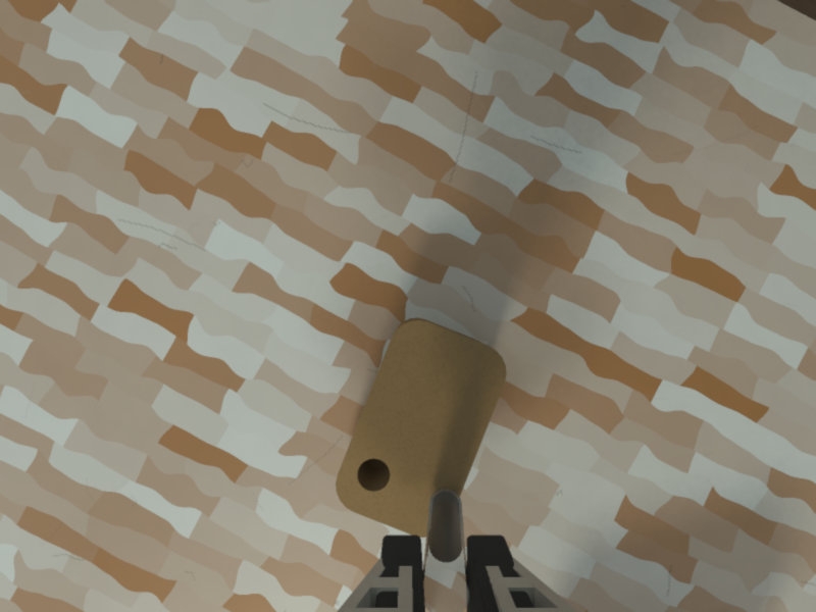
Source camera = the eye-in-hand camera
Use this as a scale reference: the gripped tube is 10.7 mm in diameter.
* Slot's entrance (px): (373, 475)
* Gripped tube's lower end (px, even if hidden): (445, 503)
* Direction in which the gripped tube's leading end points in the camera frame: [0.11, 0.05, 0.99]
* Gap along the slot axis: 3 mm
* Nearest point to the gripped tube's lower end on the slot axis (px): (372, 479)
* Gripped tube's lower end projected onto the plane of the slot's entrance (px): (444, 497)
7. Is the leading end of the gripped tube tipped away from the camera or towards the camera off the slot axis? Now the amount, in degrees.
2.9 degrees away
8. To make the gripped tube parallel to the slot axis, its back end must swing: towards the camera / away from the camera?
Away
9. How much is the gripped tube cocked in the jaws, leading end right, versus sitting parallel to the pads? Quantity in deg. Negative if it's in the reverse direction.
6.1
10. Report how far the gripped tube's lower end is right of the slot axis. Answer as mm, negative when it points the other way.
24
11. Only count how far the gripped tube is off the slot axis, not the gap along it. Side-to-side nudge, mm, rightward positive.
-24 mm
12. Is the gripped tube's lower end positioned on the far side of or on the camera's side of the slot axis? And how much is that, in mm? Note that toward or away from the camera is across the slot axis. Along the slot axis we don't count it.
8 mm to the far side
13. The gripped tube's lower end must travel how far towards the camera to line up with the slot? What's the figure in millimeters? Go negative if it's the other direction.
8
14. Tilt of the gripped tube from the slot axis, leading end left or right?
Right
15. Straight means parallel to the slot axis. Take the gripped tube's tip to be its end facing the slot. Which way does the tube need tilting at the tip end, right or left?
Left
